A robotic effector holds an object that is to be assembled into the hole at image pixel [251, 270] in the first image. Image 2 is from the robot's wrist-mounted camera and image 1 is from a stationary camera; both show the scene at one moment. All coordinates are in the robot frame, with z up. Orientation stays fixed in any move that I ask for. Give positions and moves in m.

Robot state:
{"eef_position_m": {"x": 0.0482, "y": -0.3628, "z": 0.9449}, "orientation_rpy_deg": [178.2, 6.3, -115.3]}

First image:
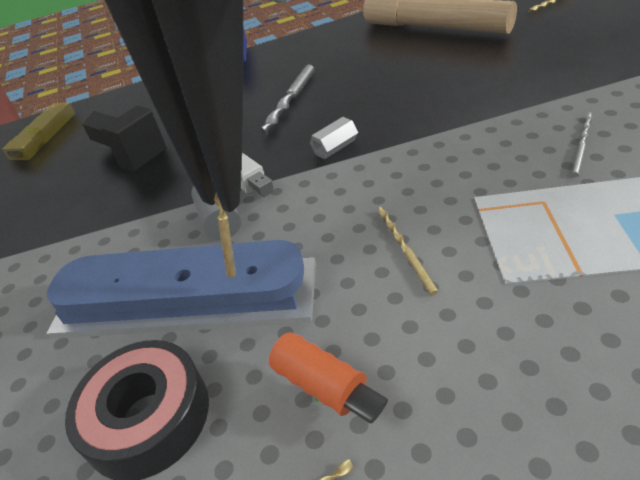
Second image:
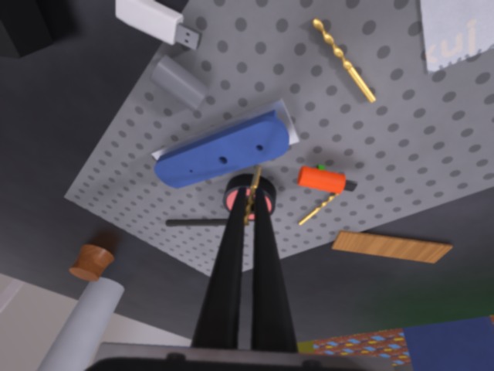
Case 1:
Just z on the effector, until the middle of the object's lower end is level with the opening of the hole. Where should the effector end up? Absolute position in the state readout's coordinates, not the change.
{"x": 0.0482, "y": -0.3628, "z": 0.9372}

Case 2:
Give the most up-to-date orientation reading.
[178.2, 6.3, -115.3]

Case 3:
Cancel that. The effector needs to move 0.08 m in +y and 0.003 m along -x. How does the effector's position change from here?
{"x": -0.0030, "y": 0.0800, "z": 0.0000}
